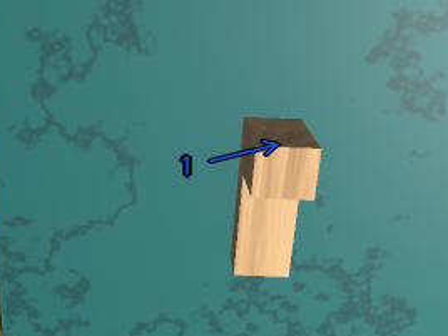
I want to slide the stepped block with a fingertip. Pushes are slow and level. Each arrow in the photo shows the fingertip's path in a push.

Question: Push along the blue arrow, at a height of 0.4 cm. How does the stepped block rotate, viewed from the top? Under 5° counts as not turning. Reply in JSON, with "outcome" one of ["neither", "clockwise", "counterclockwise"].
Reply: {"outcome": "clockwise"}
